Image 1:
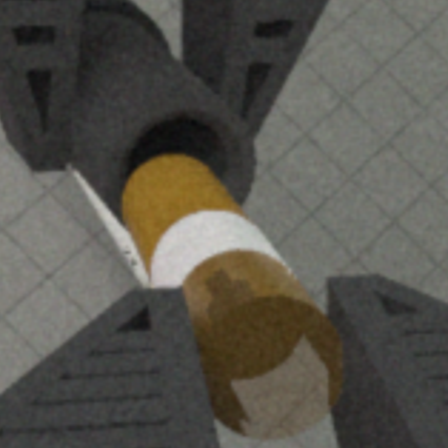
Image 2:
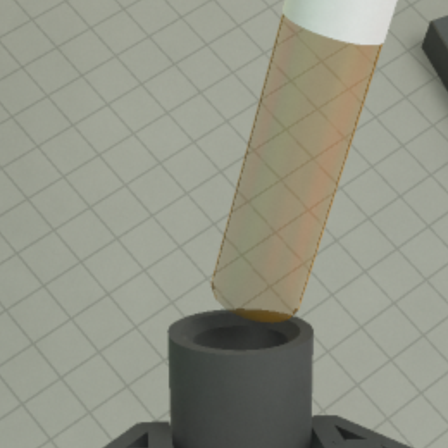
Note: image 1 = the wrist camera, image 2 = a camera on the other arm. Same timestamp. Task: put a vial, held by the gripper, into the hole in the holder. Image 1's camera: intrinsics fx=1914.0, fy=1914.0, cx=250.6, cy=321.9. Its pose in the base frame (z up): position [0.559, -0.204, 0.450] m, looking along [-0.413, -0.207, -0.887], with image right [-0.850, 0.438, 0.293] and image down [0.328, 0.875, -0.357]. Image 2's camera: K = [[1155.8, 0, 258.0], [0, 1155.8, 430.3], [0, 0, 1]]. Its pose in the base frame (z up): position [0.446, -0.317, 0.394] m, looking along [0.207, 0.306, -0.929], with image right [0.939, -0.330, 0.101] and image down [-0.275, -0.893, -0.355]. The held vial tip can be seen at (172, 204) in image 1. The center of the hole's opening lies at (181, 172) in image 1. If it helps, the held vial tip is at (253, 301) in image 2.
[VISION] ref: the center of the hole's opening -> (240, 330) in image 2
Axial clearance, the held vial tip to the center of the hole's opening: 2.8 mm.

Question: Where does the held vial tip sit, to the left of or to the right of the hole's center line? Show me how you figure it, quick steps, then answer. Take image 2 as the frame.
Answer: Leading end at (253, 301), hole at (240, 330)
Gap along the axis ≈ 2.8 mm
Pushed straight in, it lands at (253, 323)
Its miss has a component of 13.0 px right
Scale that way ≈ 8.35 px/mm
Offset = 13.0 / 8.35 = 1.6 mm
Final answer: right

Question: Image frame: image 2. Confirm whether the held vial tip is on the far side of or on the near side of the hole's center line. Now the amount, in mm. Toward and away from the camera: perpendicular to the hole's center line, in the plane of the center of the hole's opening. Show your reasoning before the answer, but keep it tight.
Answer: Image 2: leading end at (253, 301), hole at (240, 330)
Image 1: leading end at (172, 204), hole at (181, 172)
Let g be the gap along the axis, d the offset away from image 2's camera, and s the offset to the right in image 2
s ≈ 1.6 mm
In image 2 it looks 3.5 mm out along the axis: 0.95 g + 0.31 d = 3.5
In image 1 it looks -3.0 mm across the axis (right is positive): -0.76 d - 0.65 s = -3.0
Solving: g = 2.8 mm, d = 2.6 mm
Final answer: far side, 2.6 mm

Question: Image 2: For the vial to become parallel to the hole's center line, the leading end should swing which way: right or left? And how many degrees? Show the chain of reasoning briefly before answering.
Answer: Leading end at (253, 301)
30 mm back along its center line: (324, 55)
If it were straight, that would be at (253, 37)
The difference has a component of 69.4 px right
At about 9.27 px/mm, that's 69.4 / 9.27 = 7.5 mm
Its back end leans asin(7.5 / 30) = 14° that way, so its leading end points left
Final answer: right, 14 deg

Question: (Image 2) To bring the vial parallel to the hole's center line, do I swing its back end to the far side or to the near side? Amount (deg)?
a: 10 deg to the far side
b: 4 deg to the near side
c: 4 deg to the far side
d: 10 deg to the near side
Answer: a
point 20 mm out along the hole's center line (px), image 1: (248, 244)
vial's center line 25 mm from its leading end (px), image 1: (201, 252)
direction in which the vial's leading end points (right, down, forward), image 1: [-0.15, -0.24, 0.96]
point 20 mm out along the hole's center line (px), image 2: (239, 160)
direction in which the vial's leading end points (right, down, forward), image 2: [-0.25, 0.81, 0.53]
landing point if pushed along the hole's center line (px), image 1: (163, 194)
